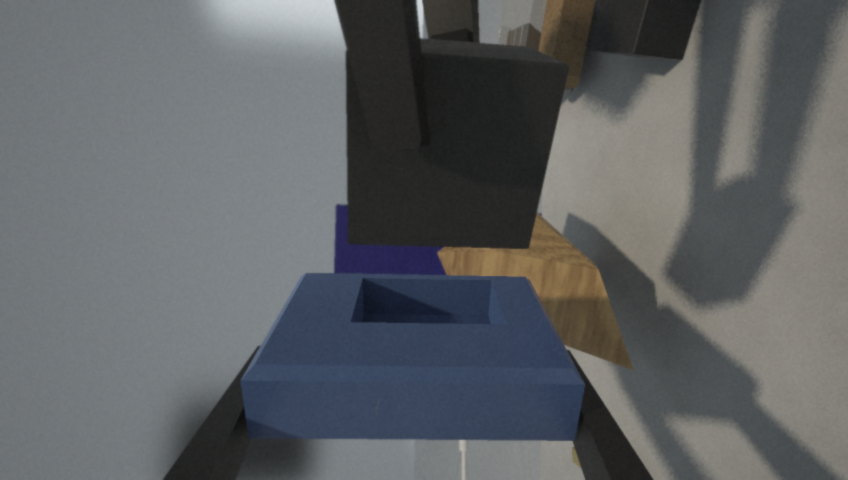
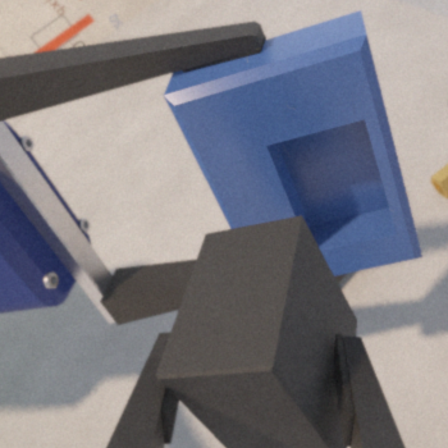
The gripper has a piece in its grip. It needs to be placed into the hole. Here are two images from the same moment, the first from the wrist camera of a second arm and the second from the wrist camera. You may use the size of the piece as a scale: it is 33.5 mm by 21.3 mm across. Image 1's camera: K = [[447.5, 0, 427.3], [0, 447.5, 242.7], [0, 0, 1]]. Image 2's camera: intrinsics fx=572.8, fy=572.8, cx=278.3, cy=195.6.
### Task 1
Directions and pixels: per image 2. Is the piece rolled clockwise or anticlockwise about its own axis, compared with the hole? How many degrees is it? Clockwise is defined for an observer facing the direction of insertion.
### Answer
anticlockwise, 4.3 degrees
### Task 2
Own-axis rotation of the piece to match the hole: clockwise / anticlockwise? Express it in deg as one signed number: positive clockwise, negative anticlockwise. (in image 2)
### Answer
4.3
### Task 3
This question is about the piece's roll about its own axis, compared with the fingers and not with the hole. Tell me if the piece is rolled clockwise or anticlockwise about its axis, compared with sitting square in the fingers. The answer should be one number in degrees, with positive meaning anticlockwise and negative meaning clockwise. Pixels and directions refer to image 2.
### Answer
25.6
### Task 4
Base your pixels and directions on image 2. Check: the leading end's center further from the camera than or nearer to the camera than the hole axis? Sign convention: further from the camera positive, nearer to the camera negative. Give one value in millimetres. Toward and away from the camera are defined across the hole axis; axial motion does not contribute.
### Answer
3.8
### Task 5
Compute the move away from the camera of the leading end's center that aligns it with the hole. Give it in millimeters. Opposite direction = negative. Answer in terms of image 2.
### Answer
-3.8
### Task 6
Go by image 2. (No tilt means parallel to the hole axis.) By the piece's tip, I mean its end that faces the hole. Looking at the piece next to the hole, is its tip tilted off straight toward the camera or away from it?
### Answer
Its tip is tilted off toward the camera.
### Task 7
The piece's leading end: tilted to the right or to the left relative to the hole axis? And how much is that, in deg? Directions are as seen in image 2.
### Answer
right, 8.0 degrees
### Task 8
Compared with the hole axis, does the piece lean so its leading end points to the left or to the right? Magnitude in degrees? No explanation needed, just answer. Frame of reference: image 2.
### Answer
right, 8.0 degrees
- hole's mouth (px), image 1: [428, 299]
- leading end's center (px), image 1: [434, 221]
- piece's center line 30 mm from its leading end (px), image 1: [449, 65]
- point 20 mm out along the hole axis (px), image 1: [430, 222]
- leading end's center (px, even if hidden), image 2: [285, 276]
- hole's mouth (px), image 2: [335, 192]
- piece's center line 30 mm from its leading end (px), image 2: [258, 409]
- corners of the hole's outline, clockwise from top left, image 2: [266, 145], [364, 119], [396, 234], [310, 253]
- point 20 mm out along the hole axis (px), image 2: [339, 248]
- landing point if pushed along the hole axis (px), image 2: [287, 205]
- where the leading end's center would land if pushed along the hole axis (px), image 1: [431, 325]
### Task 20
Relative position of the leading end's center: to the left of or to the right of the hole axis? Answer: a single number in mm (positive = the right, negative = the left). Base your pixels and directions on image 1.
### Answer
0.9
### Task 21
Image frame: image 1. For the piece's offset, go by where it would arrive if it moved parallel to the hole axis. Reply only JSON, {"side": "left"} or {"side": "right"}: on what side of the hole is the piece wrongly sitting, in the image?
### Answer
{"side": "right"}
